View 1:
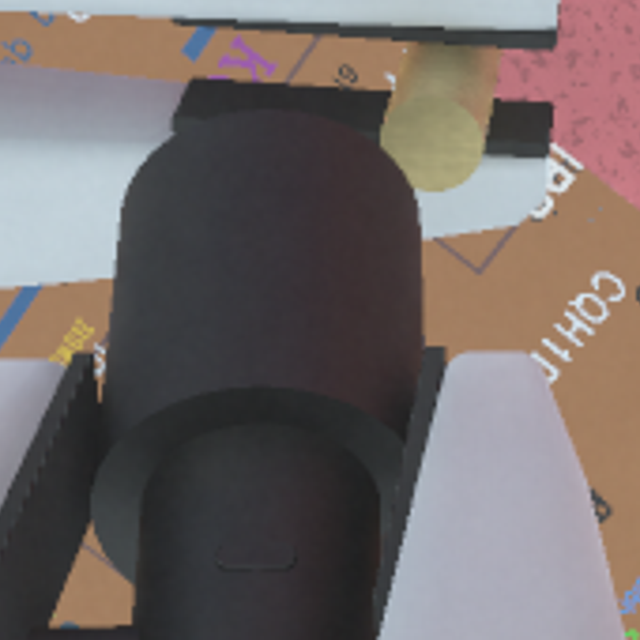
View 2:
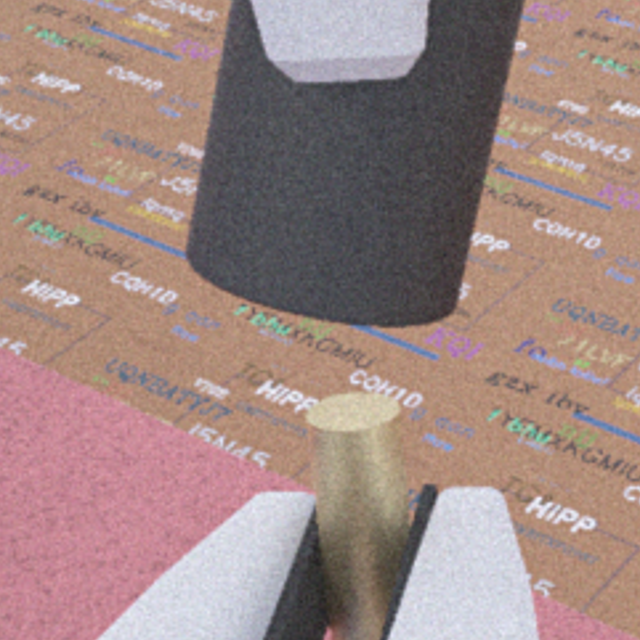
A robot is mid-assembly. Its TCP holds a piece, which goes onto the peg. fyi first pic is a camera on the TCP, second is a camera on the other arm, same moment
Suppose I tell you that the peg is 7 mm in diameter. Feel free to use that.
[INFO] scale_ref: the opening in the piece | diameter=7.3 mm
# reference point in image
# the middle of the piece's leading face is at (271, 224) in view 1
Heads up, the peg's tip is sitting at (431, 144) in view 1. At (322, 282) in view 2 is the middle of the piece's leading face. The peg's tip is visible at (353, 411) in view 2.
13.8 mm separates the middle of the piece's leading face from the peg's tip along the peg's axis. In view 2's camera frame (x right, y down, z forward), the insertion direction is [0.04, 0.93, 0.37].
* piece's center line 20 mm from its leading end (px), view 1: (263, 448)
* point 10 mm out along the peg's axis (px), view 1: (417, 203)
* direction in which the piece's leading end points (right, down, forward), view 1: [-0.10, -0.61, 0.79]
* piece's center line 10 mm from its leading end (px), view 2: (350, 141)
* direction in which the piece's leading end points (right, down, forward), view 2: [-0.23, 0.94, 0.25]
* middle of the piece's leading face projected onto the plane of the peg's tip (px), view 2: (341, 462)
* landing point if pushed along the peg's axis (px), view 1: (301, 142)

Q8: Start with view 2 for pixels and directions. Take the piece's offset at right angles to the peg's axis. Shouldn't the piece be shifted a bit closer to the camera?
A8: No

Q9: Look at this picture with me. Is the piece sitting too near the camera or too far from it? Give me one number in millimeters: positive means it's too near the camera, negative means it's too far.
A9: +8.7 mm

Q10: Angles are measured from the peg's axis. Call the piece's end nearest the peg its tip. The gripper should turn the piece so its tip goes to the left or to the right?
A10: So the tip goes to the right.

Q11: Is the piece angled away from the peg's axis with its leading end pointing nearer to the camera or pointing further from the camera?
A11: nearer
